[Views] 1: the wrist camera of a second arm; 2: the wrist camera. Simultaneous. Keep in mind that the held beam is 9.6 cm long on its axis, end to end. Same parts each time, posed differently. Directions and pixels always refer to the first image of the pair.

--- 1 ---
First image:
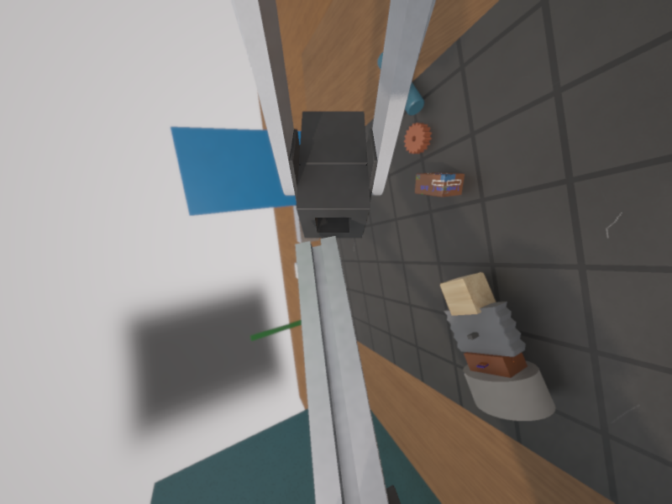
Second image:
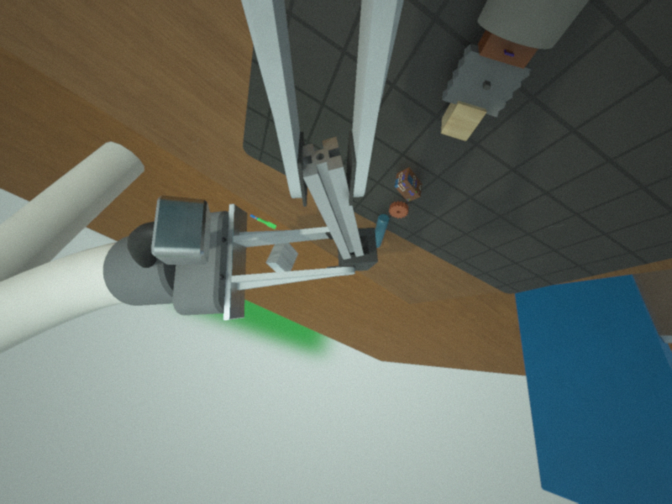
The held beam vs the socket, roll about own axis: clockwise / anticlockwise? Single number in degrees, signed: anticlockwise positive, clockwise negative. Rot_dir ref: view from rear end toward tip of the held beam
7

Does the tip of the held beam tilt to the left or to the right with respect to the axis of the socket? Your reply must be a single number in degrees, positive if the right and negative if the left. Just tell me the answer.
-8

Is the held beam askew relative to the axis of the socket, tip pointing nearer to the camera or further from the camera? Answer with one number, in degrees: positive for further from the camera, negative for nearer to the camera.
12

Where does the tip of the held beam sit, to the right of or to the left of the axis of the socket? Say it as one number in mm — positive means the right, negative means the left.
-5.8
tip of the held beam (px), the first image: x=319, y=250
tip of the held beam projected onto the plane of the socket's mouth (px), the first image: x=319, y=217
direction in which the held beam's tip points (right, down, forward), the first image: [-0.15, -0.83, 0.54]

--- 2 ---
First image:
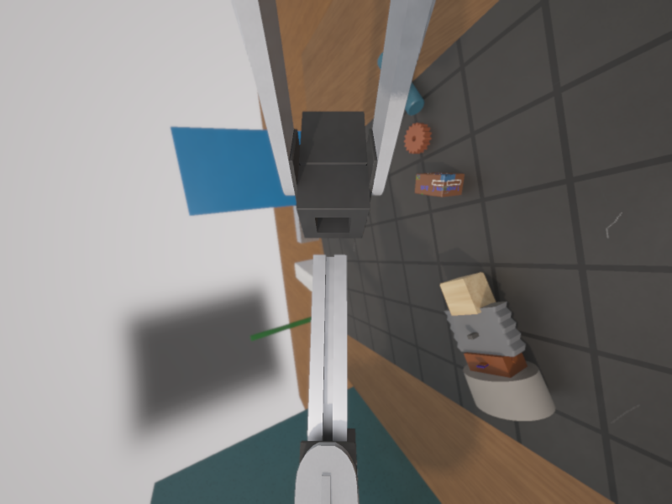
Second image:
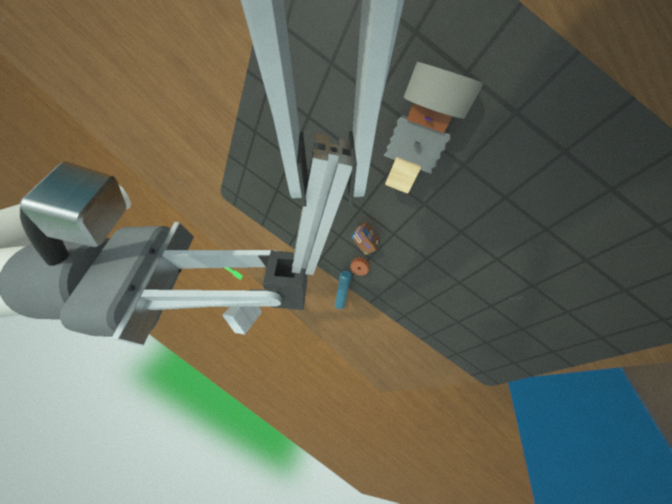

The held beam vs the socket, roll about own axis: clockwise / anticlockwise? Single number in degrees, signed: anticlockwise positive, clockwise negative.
2

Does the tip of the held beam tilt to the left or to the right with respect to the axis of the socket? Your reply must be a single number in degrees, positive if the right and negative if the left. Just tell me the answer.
1

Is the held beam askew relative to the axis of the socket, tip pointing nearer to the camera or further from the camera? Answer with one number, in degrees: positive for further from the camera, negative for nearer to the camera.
-8

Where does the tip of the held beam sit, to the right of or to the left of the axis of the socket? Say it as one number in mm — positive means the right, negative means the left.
-1.2
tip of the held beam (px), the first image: x=330, y=258
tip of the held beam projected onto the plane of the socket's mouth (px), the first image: x=330, y=237
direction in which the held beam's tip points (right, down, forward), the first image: [0.01, -0.97, 0.23]
